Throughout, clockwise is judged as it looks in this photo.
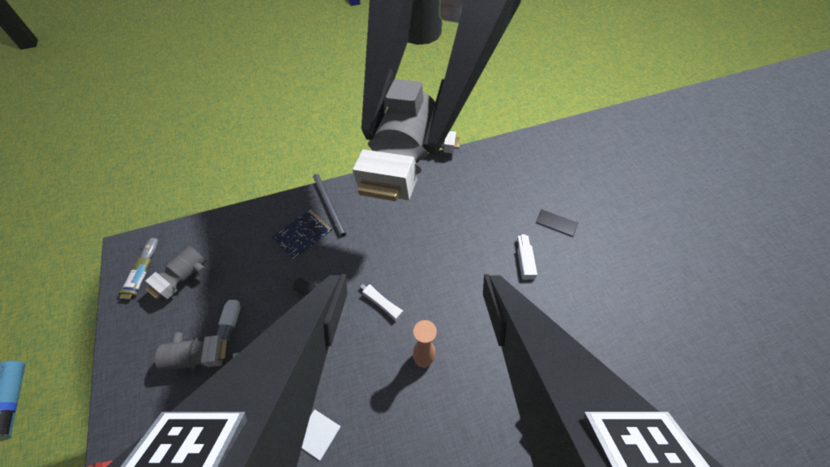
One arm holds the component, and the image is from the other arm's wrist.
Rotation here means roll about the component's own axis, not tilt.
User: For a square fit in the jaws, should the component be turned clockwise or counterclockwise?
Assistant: clockwise

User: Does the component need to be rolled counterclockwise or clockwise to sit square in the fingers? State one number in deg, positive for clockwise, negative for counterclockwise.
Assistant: 5
